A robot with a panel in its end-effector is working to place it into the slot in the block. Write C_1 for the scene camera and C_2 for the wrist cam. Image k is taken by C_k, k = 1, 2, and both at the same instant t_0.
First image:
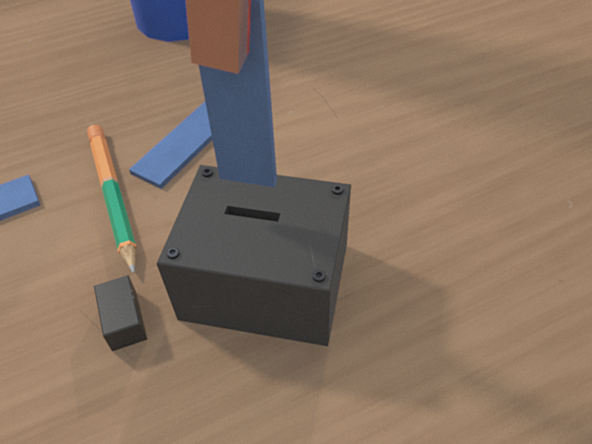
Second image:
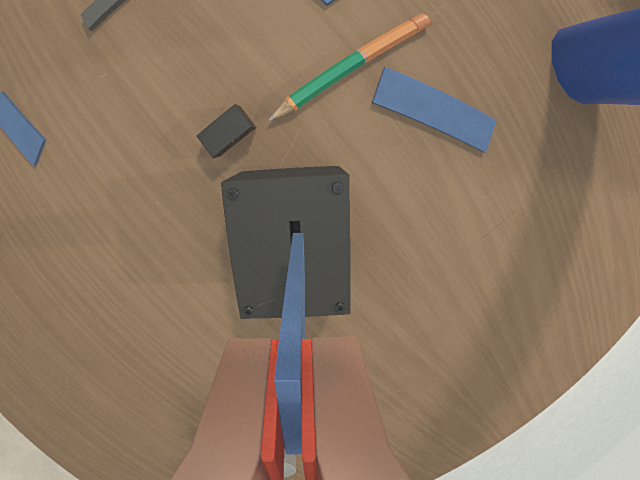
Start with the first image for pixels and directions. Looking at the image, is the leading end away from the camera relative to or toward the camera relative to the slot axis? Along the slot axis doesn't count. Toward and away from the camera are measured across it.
Away

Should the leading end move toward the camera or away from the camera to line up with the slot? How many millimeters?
Toward, 2.0 mm

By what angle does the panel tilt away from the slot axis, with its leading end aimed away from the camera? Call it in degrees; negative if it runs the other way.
0
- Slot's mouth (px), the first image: (252, 213)
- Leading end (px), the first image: (248, 179)
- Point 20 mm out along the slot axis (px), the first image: (248, 181)
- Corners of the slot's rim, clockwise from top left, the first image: (227, 205), (280, 213), (278, 221), (223, 214)
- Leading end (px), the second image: (299, 260)
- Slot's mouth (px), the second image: (296, 245)
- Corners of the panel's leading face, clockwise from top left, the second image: (293, 233), (303, 232), (305, 285), (295, 285)
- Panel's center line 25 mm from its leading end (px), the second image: (297, 288)
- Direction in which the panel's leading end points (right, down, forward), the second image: [-0.04, -0.32, 0.95]
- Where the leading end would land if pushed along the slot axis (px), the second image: (300, 244)
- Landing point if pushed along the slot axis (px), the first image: (252, 210)
